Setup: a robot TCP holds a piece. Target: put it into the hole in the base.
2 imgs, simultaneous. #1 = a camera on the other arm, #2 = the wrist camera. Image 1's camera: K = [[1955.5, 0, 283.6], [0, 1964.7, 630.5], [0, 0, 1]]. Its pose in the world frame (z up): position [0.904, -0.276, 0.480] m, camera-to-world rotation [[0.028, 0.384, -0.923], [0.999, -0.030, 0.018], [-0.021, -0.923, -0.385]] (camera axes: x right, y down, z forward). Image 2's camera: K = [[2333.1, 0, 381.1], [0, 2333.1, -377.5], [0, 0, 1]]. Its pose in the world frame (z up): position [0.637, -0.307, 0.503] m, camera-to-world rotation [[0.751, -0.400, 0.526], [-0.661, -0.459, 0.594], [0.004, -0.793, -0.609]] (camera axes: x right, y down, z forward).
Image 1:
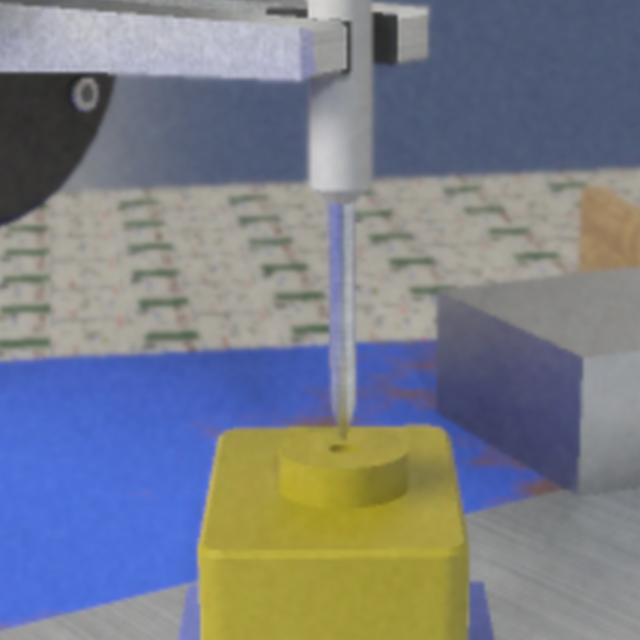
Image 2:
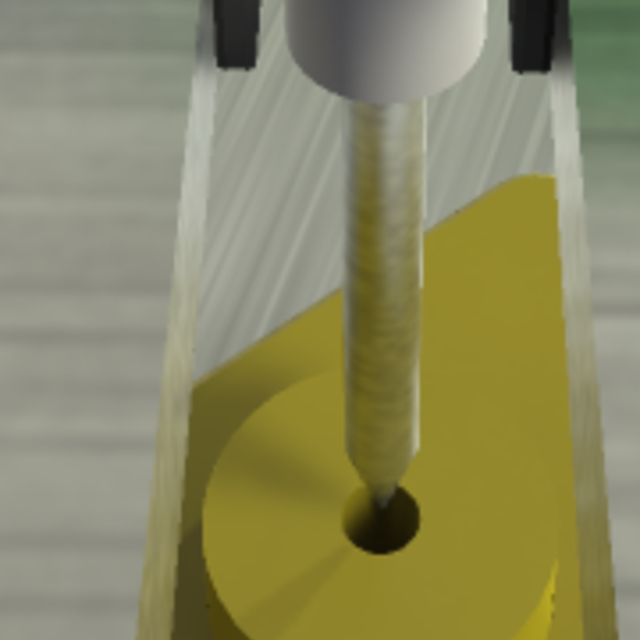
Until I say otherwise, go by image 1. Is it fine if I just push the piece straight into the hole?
Yes. It's lined up and straight, so slide it straight in.

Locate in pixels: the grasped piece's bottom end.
(343, 439)

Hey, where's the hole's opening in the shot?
(343, 448)

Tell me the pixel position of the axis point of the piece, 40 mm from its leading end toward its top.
(340, 101)

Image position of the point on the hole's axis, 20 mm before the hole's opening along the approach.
(342, 285)

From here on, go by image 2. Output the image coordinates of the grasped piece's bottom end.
(380, 504)

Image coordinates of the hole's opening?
(380, 517)

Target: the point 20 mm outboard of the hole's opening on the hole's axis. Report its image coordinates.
(382, 232)

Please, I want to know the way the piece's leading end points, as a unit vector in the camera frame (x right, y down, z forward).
[-0.01, 0.79, 0.61]

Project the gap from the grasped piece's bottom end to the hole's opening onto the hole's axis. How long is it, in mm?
1.1 mm

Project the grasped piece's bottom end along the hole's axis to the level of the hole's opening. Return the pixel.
(380, 518)

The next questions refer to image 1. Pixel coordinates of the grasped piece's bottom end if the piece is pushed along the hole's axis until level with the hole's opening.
(343, 448)
